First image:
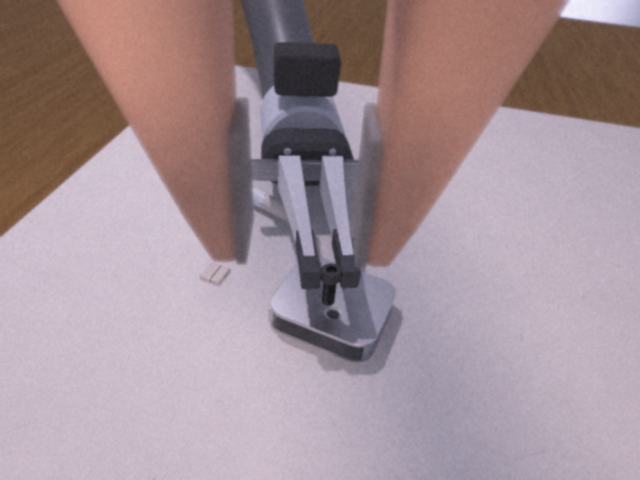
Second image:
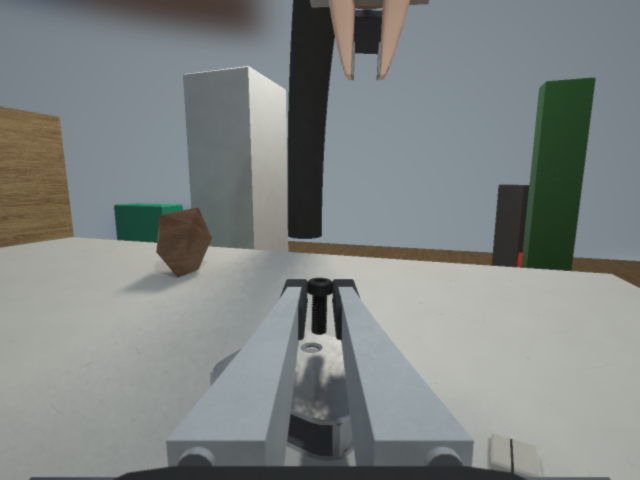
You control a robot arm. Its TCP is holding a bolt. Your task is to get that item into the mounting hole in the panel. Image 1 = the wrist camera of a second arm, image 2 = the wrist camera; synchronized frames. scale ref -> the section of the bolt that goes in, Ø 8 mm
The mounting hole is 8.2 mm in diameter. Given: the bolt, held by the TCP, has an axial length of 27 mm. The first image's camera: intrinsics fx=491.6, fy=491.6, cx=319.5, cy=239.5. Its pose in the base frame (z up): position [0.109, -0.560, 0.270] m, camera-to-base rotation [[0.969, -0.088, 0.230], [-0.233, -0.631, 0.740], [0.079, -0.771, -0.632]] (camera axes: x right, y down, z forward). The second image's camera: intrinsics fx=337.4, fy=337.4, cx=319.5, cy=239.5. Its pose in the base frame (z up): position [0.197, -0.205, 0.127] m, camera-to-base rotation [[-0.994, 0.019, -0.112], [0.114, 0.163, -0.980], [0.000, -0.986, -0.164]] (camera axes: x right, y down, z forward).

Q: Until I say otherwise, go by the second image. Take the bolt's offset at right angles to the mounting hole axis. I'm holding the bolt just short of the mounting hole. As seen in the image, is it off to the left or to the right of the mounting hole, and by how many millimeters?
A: To the right, 3.8 mm
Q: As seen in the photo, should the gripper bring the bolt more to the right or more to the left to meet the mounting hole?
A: It should bring it more to the left.
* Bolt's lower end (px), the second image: (318, 331)
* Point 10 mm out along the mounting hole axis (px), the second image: (311, 329)
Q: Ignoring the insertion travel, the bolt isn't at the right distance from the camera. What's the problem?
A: It's too close to the camera.
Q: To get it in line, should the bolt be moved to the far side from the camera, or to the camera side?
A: To the far side from the camera, 1.4 mm.
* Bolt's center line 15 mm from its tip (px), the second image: (319, 303)
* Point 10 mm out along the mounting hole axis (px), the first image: (334, 301)
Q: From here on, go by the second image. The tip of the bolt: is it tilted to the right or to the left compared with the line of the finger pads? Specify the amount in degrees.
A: 1° left
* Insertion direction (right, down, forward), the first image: [-0.08, 0.77, 0.63]
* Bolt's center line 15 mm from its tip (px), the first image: (330, 284)
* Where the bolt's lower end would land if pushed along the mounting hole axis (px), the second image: (318, 348)
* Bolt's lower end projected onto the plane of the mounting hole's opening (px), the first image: (326, 311)
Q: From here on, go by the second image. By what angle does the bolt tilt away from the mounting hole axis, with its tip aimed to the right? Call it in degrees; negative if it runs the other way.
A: -1
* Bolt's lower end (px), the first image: (328, 301)
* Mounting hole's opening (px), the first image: (333, 313)
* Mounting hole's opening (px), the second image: (311, 347)
